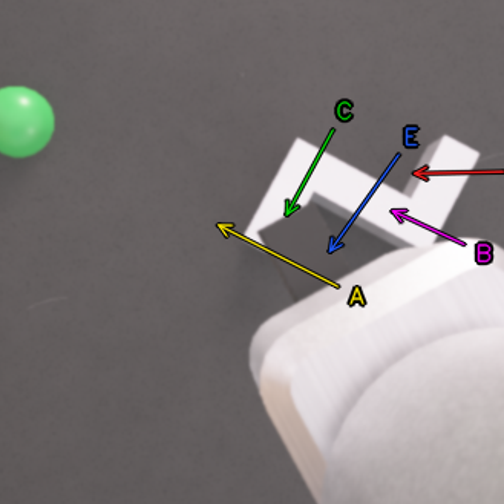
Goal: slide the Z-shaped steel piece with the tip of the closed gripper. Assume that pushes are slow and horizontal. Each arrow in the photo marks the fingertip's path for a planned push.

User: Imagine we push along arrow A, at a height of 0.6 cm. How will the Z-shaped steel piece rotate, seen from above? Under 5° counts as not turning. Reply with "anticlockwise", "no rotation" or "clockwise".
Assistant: clockwise
